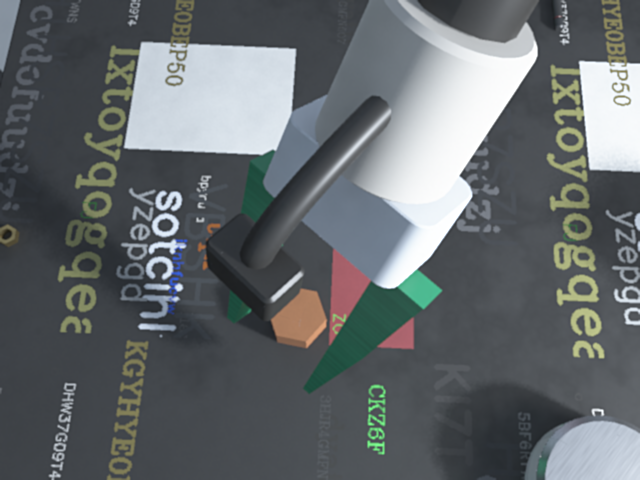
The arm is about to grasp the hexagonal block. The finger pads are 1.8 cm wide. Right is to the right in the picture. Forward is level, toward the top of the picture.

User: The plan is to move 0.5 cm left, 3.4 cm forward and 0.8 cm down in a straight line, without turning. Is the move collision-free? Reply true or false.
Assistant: true
